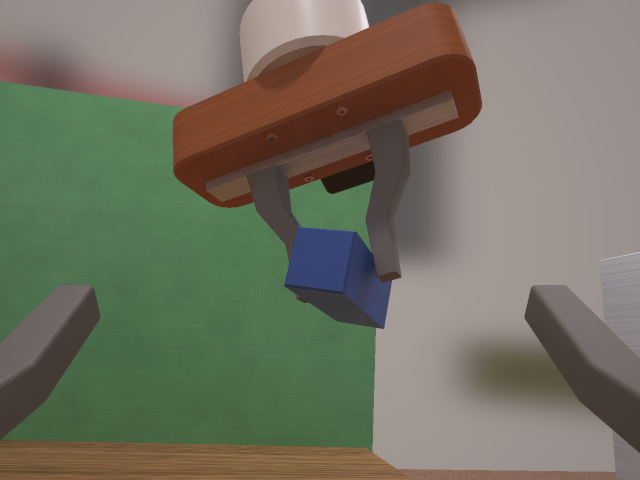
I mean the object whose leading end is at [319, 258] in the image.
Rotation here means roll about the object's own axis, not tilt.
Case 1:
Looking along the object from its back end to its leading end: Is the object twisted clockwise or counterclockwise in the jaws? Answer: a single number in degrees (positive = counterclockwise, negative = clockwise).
21
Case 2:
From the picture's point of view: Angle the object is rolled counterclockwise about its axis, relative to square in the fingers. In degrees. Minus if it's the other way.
-21
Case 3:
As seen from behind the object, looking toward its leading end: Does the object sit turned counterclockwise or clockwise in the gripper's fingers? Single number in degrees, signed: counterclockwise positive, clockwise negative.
21
